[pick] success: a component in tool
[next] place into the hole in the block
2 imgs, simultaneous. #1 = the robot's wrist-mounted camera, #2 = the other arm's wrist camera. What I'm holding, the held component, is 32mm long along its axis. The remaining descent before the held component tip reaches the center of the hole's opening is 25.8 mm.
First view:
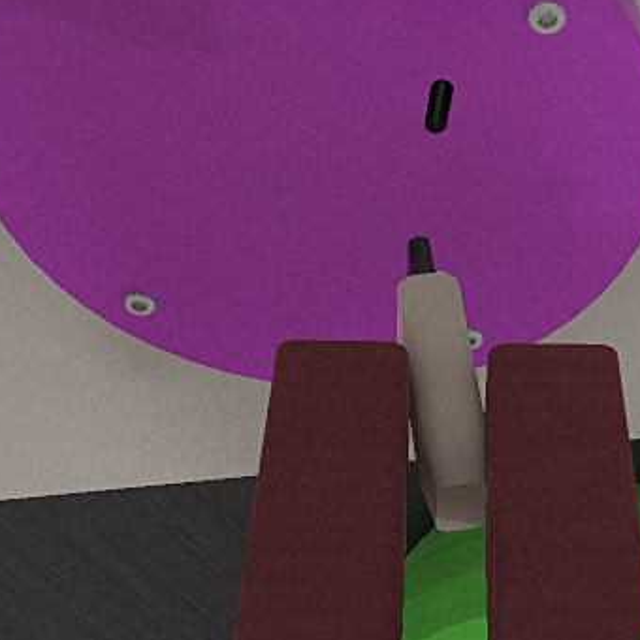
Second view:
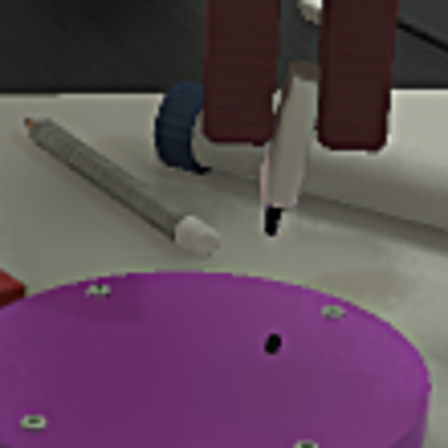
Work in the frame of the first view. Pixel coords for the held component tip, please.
(418, 258)
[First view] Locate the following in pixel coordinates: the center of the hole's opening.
(438, 106)
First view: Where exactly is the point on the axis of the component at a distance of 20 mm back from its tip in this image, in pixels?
(443, 406)
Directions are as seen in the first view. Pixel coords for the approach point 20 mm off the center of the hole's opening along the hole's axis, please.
(435, 214)
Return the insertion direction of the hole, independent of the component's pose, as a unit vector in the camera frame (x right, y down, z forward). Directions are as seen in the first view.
[-0.01, -0.73, 0.68]
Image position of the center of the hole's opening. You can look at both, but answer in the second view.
(273, 344)
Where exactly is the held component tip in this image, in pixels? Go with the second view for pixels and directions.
(270, 226)
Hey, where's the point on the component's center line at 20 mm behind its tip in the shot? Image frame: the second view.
(292, 130)
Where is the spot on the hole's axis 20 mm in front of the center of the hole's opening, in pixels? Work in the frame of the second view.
(278, 251)
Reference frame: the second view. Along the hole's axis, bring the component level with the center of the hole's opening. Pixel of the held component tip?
(264, 346)
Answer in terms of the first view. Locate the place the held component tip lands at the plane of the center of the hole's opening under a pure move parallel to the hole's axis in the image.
(424, 115)
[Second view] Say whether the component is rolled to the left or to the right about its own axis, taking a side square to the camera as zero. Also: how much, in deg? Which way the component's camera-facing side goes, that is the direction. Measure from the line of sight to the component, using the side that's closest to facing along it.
Can't tell exactly from this view: probably between 28 degrees left and 16 degrees right. A closer look or another angle would help.
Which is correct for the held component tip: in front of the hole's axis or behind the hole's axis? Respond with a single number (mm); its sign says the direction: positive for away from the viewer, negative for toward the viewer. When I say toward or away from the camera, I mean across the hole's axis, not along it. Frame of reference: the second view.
-1.5
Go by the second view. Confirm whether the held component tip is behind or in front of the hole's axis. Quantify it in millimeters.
1.5 mm in front
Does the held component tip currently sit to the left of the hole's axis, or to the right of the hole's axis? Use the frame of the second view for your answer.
left
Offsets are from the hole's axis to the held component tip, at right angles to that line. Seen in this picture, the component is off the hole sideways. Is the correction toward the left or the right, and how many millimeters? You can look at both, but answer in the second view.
Toward the right, 1.8 mm
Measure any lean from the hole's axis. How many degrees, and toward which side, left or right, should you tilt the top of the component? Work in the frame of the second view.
9 degrees, left
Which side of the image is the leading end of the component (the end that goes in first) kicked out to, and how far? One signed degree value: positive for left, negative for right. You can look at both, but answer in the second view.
9°
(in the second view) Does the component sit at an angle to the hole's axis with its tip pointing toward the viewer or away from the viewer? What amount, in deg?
5 degrees away
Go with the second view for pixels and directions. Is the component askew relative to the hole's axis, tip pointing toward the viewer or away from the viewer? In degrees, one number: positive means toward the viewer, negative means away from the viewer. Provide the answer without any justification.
-5
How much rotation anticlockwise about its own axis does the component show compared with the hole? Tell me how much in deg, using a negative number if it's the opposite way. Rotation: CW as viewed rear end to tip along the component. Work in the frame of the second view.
7
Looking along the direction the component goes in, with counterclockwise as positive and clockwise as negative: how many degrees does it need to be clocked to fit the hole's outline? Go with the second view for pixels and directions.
-7°
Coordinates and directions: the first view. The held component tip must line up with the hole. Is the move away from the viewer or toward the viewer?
toward
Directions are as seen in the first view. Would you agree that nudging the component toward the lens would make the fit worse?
No
